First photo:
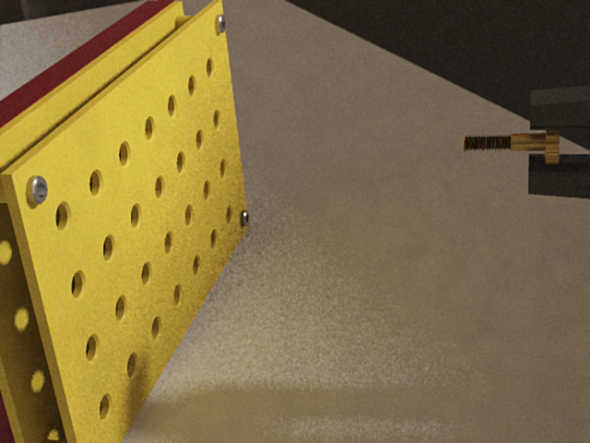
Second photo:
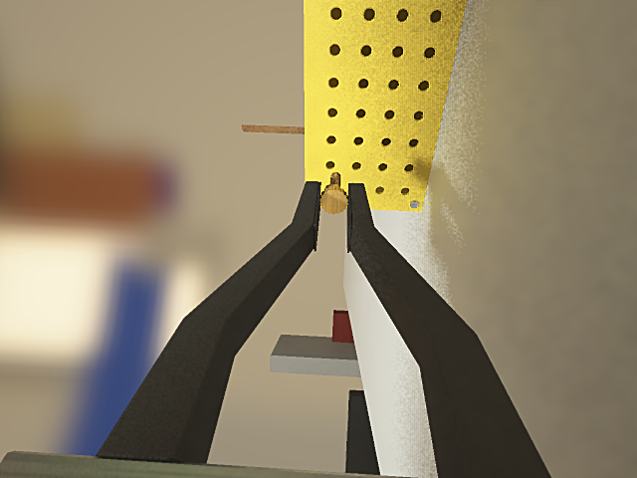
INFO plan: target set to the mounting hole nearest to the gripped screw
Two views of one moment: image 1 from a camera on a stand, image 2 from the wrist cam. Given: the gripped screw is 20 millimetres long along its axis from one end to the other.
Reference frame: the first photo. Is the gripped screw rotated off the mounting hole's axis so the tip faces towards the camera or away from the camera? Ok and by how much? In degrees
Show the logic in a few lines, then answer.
If it were straight, the gripped screw would be seen about 86° from end-on
It's seen about 88° from end-on
Its rear end leans 88 - 86 = 2° away from the camera, so its tip points towards the camera
Final answer: towards, 2°

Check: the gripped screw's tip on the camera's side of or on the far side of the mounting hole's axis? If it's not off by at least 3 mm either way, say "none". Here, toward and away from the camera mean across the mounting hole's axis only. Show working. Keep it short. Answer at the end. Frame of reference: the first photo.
The first photo: tip at (463,143), mounting hole at (150,129)
The second photo: tip at (335,176), mounting hole at (332,113)
Let g be the gap along the axis, d the offset away from the first photo's camera, and s the offset downward in the first photo
s ≈ 2.7 mm
In the first photo it looks 67.1 mm out along the axis: 0.92 g + 0.39 d = 67.1
In the second photo it looks 22.5 mm out along the axis: 0.32 g - 0.89 d + 0.32 s = 22.5
Solving: g = 72.2 mm, d = 1.7 mm
Final answer: none

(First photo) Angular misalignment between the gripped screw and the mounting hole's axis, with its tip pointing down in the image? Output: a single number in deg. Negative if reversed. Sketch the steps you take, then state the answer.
Tip at (463,143)
10 mm back along its center line: (510,142)
If it were straight, that would be at (510,143)
The difference has a component of 1.2 px up in the image
At about 4.69 px/mm, that's 1.2 / 4.69 = 0.3 mm
Its rear end leans asin(0.3 / 10) = 2° that way, so its tip points down in the image
Final answer: 2

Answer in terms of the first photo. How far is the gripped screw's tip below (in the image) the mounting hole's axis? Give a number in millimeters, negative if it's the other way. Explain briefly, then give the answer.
Tip at (463,143), mounting hole at (150,129)
Gap along the axis ≈ 72.2 mm
Pushed straight in, it lands at (153,141)
Its miss has a component of 11.7 px down in the image
Scale that way ≈ 4.28 px/mm
Offset = 11.7 / 4.28 = 2.7 mm
Final answer: 2.7
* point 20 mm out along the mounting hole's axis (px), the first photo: (231,129)
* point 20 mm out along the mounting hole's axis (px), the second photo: (331,127)
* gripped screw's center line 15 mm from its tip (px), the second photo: (334,195)
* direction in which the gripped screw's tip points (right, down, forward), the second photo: [0.07, -0.57, 0.82]
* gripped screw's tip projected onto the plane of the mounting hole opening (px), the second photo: (338,112)

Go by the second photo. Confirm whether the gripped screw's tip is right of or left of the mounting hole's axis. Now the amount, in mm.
right, 3.2 mm

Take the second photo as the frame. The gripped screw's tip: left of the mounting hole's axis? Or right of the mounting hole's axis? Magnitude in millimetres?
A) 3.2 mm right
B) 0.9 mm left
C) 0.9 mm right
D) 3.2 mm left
A
